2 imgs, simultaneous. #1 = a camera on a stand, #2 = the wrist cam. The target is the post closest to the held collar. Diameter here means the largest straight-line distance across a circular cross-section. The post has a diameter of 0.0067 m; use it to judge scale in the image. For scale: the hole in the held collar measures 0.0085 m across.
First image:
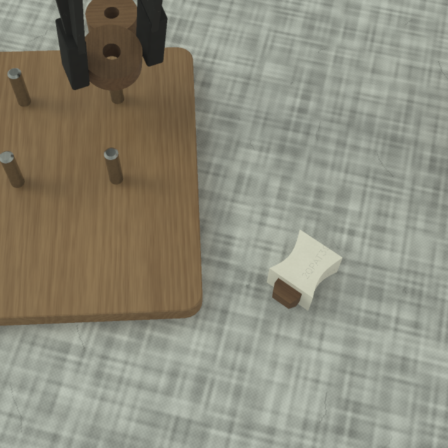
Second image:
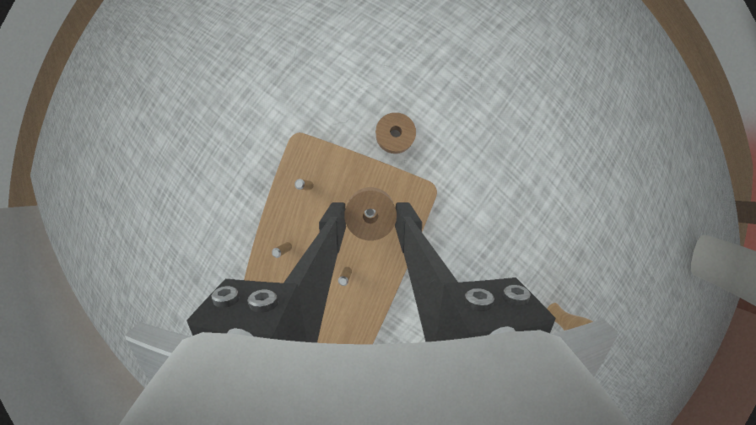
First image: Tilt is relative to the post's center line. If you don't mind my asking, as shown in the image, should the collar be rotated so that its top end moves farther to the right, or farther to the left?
Its top end should move 4° farther to the left.
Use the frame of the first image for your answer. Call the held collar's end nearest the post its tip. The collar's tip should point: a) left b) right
b
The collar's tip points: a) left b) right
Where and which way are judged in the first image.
a
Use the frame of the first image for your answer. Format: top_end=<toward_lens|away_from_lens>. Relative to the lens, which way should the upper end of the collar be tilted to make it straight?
top_end=away_from_lens
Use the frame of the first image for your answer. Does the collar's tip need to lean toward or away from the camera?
It needs to lean toward the camera.
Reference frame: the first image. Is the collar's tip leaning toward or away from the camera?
It's leaning away from the camera.
